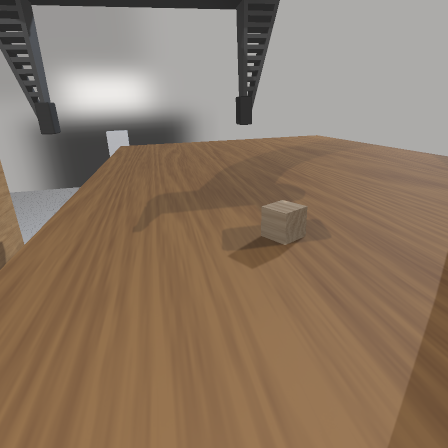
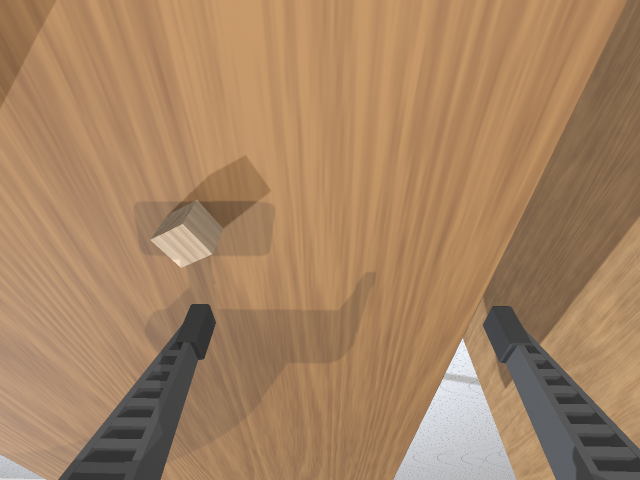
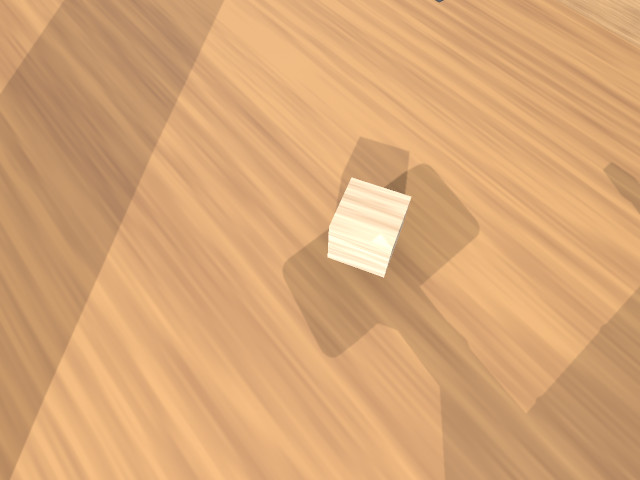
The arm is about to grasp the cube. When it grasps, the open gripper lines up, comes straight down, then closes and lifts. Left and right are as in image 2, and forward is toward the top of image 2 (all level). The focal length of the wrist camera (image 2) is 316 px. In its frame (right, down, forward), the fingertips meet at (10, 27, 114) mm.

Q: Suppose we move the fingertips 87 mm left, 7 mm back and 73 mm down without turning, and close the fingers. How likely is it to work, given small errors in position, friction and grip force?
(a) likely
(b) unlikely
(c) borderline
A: b

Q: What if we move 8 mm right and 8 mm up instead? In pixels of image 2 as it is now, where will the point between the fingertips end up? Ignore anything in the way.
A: (374, 334)
